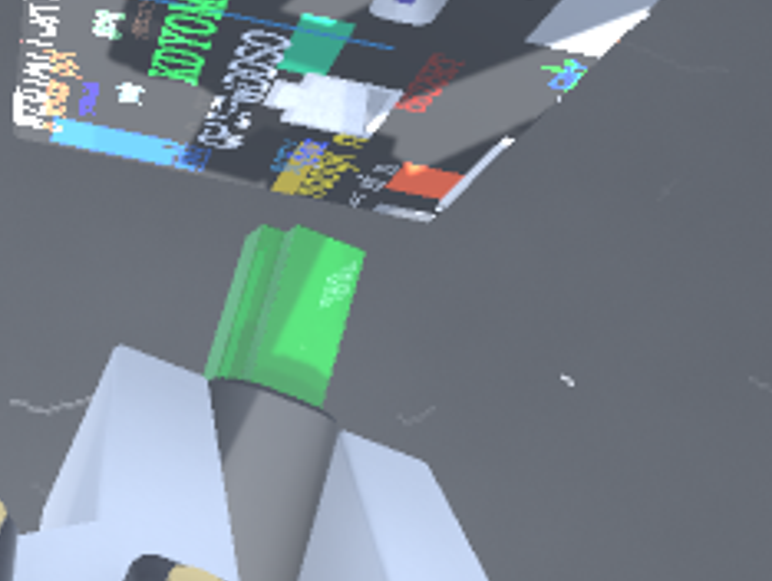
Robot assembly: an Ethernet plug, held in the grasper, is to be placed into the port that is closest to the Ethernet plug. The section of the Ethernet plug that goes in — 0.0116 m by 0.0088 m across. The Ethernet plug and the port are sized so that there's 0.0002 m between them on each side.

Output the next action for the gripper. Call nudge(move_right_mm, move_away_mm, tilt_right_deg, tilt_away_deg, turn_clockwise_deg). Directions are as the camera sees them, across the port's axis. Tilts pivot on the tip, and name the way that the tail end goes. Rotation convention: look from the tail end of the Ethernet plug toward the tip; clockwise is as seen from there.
nudge(0.7, -4.1, 7, 3, -8)
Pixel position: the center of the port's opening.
(339, 106)
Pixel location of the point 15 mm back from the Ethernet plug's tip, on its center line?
(264, 405)
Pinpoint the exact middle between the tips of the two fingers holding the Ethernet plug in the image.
(235, 489)
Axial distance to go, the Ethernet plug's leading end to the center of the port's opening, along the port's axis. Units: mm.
13 mm
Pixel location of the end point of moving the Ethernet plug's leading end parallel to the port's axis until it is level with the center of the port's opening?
(329, 120)
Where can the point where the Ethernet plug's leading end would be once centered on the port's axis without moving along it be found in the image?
(319, 239)
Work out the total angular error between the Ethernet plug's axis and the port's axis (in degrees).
8
